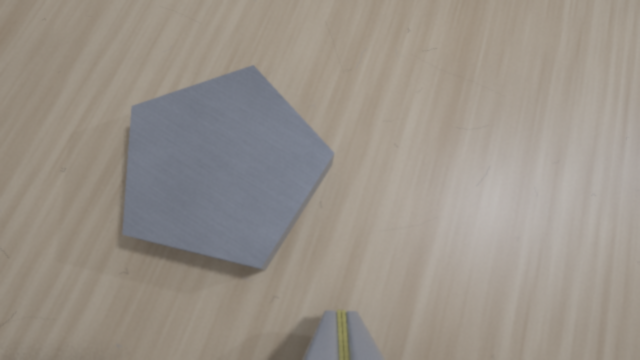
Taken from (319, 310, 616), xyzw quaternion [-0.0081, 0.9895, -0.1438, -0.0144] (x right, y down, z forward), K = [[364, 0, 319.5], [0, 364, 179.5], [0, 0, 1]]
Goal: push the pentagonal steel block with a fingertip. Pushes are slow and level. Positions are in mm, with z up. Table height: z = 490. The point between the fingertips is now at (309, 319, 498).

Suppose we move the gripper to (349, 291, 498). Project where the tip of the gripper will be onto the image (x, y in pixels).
(218, 226)

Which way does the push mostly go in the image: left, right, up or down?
left

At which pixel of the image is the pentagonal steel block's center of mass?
(225, 166)

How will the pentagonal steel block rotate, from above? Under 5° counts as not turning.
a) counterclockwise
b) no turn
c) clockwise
c

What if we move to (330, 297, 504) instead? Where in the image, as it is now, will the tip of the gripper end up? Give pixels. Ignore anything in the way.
(275, 243)

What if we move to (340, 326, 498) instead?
(236, 344)

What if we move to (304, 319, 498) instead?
(357, 320)
